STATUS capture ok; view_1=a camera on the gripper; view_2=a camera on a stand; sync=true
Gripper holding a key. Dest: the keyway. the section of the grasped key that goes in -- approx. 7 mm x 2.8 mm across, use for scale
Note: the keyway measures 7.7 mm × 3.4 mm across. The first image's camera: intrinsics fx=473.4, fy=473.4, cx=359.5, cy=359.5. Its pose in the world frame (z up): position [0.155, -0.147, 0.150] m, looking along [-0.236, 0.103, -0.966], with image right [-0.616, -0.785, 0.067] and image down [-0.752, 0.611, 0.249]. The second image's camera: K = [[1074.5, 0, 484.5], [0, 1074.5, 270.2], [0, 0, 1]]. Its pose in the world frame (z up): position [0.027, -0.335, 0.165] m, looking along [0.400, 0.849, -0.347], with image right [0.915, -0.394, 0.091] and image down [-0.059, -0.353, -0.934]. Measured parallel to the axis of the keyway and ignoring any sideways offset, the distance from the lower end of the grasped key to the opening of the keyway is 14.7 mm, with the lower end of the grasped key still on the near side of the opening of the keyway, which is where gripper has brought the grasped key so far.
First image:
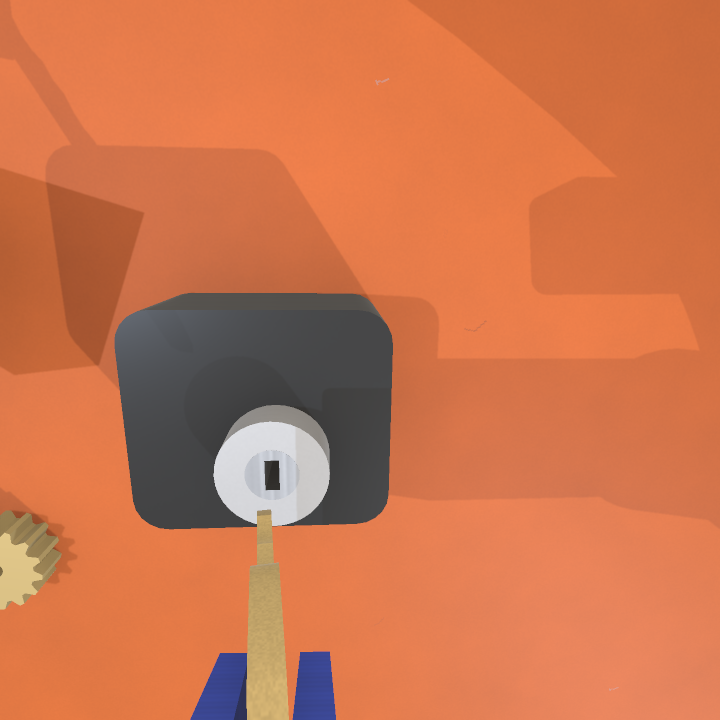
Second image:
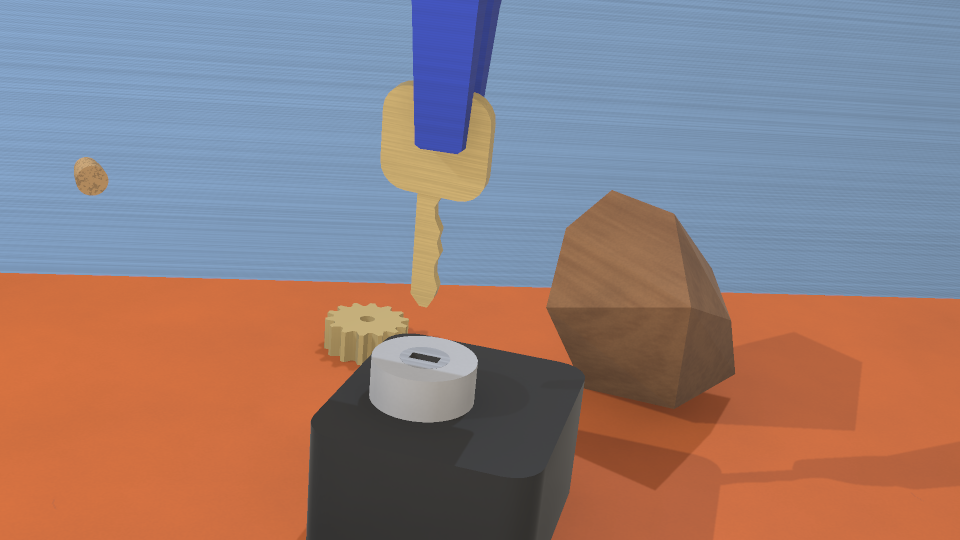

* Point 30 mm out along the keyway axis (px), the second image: (433, 247)
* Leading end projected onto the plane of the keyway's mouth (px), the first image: (272, 479)
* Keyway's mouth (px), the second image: (424, 357)
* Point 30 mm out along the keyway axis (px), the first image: (253, 558)
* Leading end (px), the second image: (424, 304)
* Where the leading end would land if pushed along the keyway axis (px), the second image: (420, 356)

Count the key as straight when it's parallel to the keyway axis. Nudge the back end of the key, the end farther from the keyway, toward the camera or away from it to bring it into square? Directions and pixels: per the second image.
Away from it

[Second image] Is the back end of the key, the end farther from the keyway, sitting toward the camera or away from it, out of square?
Toward the camera
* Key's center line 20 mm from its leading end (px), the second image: (430, 233)

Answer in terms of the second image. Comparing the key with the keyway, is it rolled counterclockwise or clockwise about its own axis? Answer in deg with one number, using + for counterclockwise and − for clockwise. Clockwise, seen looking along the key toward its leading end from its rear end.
0

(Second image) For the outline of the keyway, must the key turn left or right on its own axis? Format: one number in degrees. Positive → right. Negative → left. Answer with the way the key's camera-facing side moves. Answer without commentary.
0
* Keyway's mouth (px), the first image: (272, 475)
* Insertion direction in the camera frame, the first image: [-0.07, -0.25, 0.97]
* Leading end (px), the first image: (264, 514)
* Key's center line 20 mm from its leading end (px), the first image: (265, 576)
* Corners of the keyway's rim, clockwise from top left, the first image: (264, 460), (279, 460), (280, 489), (265, 490)

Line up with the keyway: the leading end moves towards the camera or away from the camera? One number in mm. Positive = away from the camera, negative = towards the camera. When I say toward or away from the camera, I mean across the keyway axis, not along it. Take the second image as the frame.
-0.3
